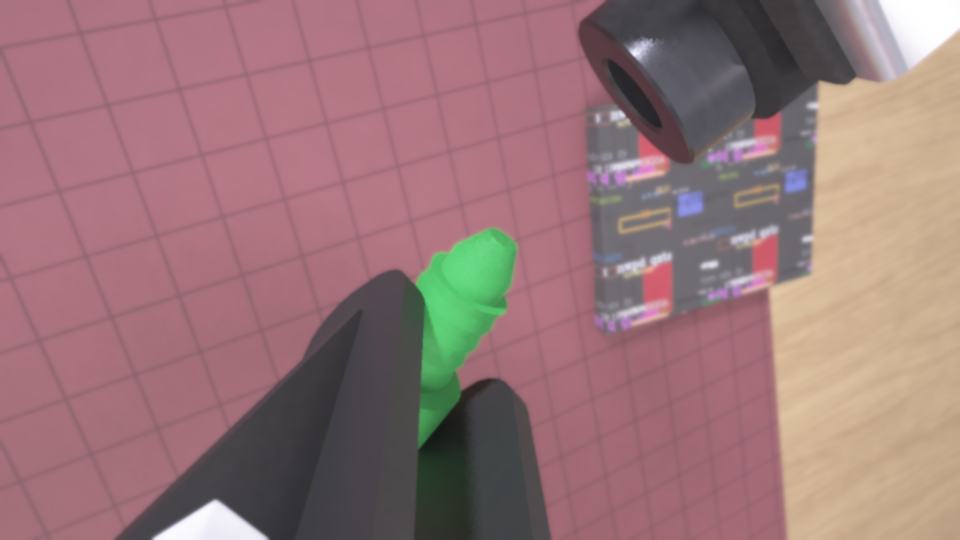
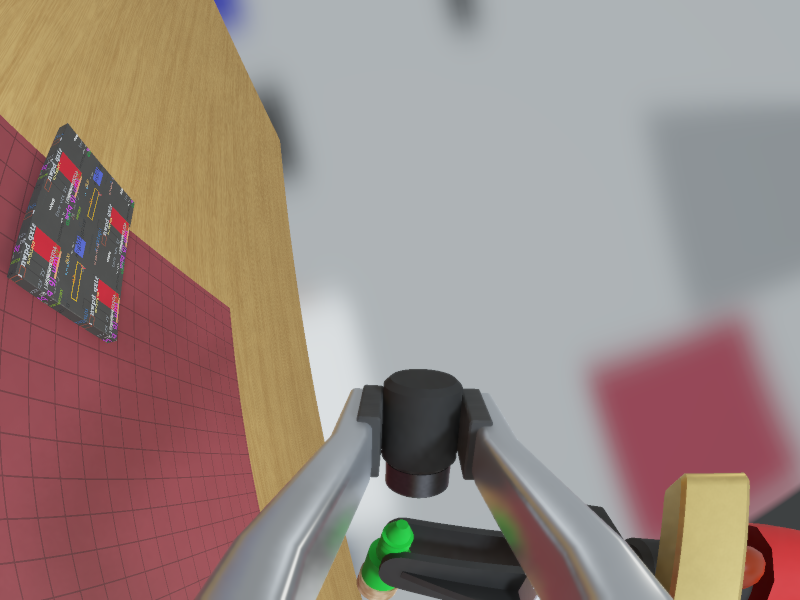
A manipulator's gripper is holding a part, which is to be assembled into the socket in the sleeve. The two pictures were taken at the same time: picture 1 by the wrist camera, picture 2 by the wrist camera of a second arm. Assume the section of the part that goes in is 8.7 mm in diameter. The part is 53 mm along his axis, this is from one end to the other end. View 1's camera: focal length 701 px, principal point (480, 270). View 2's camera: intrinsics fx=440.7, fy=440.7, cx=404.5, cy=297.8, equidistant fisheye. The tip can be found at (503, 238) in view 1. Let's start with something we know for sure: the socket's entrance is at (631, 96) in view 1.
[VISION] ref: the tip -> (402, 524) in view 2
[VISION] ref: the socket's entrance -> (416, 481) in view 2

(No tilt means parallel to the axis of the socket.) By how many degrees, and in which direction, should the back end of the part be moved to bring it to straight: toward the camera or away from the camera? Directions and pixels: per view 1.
17°, toward the camera

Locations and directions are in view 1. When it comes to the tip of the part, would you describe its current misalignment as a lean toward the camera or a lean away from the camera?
Toward

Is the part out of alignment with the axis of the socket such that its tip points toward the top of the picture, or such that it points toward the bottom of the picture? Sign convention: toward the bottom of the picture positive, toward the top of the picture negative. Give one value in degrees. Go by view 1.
-14

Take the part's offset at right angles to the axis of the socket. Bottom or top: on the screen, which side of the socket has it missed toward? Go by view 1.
bottom

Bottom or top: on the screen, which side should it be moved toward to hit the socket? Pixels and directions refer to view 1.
top

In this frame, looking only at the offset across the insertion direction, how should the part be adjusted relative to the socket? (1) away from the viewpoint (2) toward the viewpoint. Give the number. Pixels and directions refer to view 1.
2

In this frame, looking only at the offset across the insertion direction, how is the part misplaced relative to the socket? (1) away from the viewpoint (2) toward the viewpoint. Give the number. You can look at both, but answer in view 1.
1
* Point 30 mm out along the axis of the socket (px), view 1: (425, 262)
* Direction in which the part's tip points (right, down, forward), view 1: [0.56, -0.74, -0.38]
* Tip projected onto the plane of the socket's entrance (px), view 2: (405, 473)
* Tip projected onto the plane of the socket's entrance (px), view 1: (642, 127)

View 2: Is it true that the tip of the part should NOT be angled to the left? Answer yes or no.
no

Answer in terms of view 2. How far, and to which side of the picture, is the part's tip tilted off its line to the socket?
11° to the right
